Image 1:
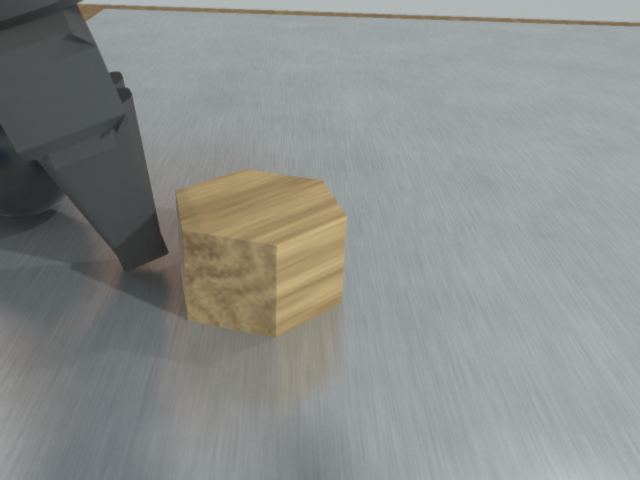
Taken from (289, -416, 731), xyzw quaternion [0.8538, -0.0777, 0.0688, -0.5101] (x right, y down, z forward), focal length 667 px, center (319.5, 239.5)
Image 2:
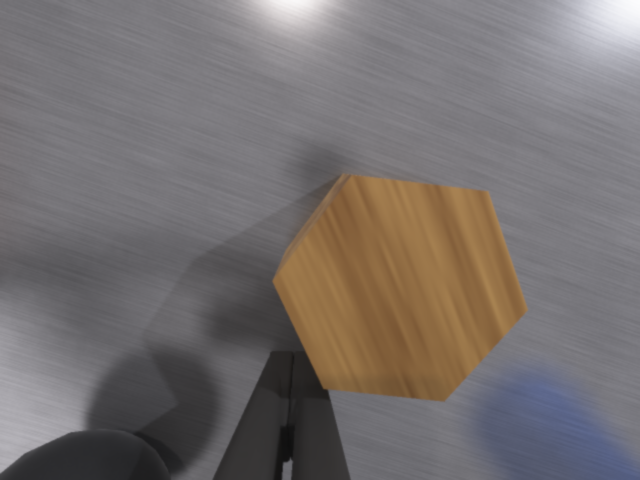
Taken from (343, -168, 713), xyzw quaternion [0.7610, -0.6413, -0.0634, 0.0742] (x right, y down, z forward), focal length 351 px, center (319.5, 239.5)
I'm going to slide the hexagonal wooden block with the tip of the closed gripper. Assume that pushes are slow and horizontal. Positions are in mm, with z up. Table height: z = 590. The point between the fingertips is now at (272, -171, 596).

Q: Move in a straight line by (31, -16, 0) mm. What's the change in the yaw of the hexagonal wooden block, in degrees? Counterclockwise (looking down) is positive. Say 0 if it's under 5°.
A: 0

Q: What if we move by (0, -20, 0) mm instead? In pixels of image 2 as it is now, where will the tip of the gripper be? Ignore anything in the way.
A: (349, 377)

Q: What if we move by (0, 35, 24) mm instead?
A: (171, 394)
